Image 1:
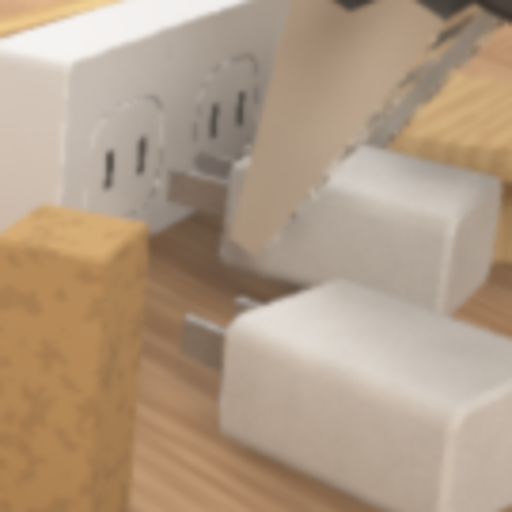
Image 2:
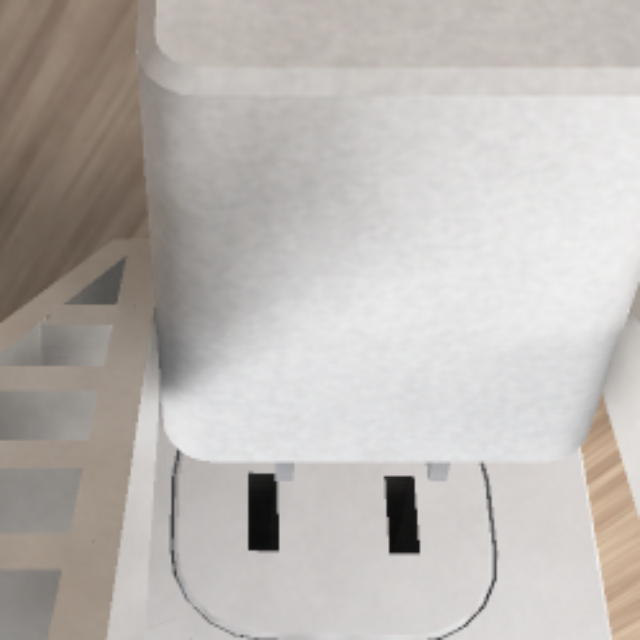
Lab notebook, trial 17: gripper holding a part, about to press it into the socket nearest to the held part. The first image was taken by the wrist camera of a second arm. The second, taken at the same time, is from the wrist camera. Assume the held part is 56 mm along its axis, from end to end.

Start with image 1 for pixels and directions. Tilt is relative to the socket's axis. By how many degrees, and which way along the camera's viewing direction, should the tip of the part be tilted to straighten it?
3° away from the camera
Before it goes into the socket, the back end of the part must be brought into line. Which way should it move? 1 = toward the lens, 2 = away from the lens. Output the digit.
1
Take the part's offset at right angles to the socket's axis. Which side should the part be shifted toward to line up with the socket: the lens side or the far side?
the far side
